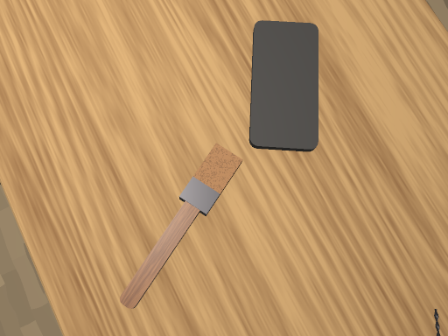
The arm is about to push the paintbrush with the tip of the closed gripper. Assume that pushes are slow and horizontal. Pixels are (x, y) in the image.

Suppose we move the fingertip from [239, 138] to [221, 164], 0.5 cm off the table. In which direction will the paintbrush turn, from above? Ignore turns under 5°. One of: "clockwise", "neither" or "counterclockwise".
neither
